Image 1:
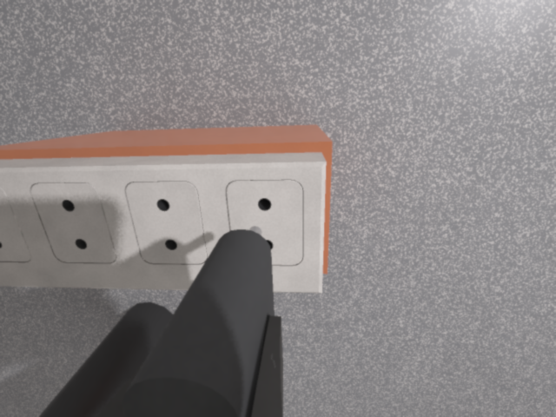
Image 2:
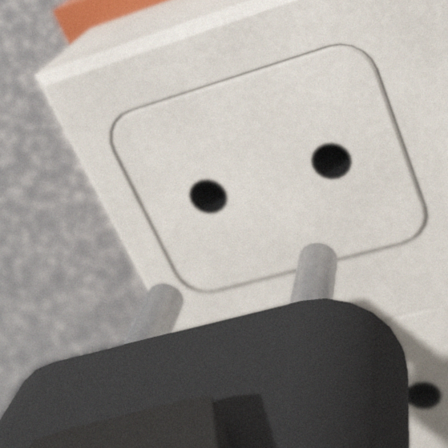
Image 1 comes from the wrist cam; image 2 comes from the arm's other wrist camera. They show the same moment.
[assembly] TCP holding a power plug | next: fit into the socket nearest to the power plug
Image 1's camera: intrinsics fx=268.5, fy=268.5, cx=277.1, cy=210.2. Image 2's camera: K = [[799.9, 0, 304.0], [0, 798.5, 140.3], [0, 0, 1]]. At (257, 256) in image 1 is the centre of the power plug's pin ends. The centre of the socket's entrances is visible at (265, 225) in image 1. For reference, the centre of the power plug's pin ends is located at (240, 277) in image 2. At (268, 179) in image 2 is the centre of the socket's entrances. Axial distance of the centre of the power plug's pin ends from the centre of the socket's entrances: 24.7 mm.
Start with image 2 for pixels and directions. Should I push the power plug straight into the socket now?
Yes. It's lined up and straight, so guide it straight in.
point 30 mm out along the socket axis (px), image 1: (254, 264)
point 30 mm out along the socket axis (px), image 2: (227, 306)
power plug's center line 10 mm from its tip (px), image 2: (223, 332)
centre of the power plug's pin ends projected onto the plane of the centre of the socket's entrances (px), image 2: (271, 178)
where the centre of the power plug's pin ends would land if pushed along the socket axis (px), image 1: (265, 226)
